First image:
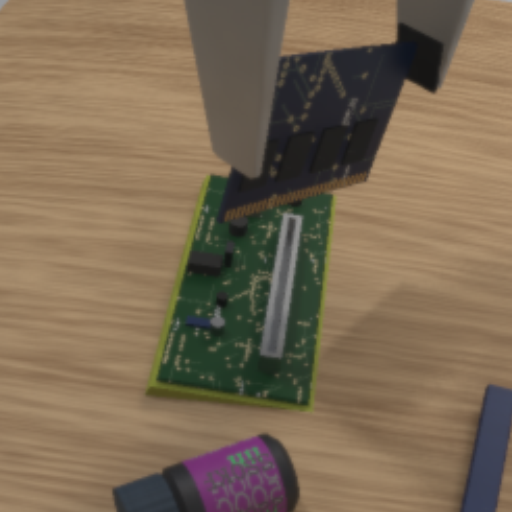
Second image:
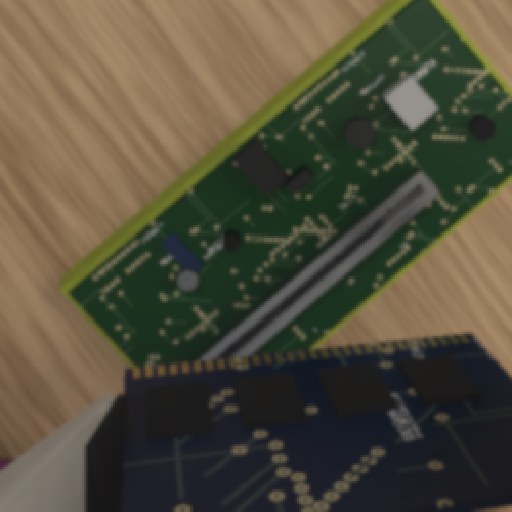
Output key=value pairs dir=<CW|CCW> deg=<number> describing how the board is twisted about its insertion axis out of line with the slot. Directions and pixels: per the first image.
dir=CW deg=40
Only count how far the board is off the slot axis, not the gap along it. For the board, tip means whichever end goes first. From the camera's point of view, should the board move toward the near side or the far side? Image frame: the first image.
Toward the far side.
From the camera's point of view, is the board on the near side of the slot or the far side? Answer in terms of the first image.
The near side.
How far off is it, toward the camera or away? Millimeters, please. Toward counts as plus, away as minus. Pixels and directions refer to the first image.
+1 mm
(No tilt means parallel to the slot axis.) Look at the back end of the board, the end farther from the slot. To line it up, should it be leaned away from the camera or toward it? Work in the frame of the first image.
Toward it
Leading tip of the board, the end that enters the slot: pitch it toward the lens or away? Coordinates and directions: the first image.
Away
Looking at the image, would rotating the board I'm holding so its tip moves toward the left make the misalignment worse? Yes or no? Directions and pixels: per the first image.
Yes
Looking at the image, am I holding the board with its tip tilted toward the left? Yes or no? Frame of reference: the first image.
Yes
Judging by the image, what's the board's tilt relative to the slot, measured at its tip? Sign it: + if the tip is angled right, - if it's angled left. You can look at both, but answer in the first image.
-7°
